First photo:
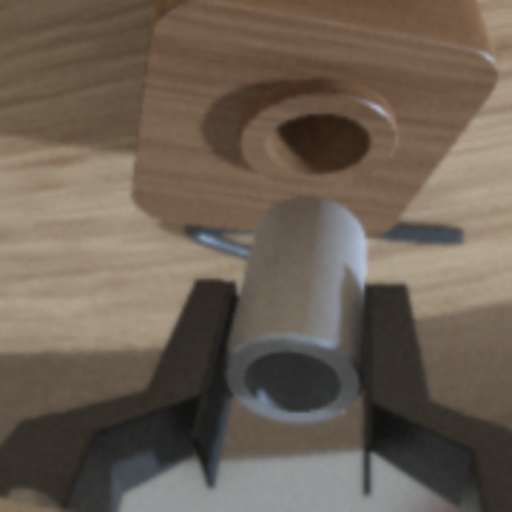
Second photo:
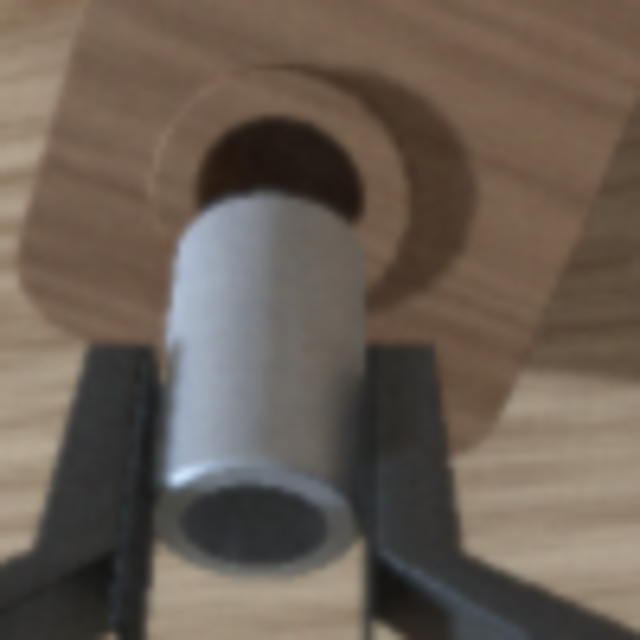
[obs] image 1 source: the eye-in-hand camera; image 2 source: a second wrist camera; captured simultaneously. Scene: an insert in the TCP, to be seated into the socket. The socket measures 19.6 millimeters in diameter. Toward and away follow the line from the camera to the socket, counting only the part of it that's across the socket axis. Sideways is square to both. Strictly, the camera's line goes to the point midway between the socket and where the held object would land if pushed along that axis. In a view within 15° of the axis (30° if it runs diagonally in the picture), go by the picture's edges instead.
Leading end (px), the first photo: (309,242)
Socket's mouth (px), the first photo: (318,146)
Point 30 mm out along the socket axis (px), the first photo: (328,296)
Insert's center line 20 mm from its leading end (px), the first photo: (299,325)
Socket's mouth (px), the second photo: (278,199)
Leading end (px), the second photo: (272,263)
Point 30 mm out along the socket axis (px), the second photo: (227,301)
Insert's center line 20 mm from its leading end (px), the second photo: (261,423)
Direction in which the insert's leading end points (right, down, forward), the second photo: [0.00, -0.78, 0.63]
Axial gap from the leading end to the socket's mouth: 19.9 mm
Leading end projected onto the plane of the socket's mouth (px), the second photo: (301,200)
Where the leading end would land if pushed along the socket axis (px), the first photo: (304,146)
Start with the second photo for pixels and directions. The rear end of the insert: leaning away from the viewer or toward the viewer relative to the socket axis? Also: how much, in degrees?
Away, 21°
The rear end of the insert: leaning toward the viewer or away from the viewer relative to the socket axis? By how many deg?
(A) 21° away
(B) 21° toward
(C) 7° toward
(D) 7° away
A
